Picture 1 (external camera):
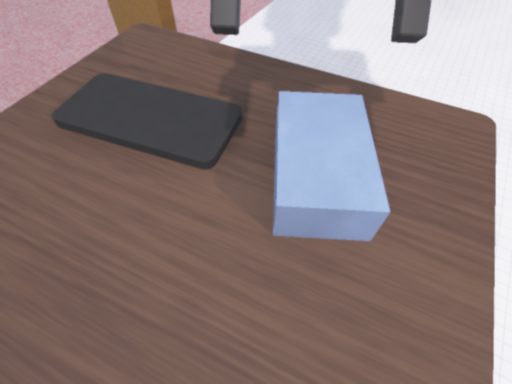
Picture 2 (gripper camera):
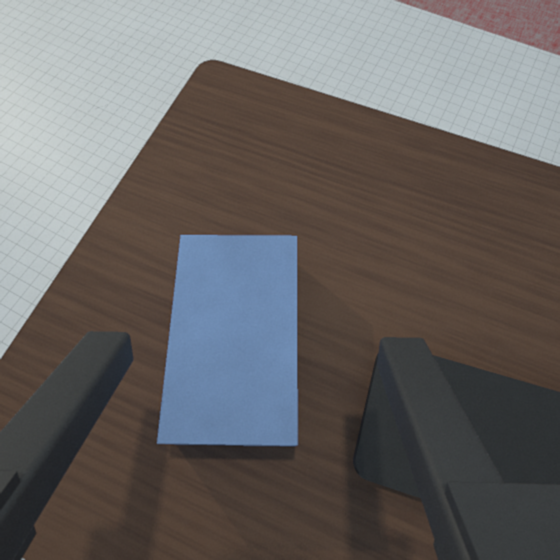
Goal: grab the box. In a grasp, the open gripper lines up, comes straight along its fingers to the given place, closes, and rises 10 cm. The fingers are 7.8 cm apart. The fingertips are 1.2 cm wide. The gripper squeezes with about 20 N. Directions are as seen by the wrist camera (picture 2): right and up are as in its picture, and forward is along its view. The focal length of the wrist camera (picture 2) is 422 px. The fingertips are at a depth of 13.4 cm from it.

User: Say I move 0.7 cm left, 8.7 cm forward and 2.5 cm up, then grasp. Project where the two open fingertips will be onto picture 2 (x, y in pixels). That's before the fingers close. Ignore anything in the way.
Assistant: [177, 273] and [325, 275]

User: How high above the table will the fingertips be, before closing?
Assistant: 1.3 cm

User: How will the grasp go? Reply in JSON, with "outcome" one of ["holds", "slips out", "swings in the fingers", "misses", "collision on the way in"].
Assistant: {"outcome": "holds"}

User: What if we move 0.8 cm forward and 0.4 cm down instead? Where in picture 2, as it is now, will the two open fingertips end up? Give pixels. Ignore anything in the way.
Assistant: [141, 354] and [372, 359]

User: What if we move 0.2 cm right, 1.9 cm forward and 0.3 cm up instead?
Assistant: [156, 329] and [371, 333]
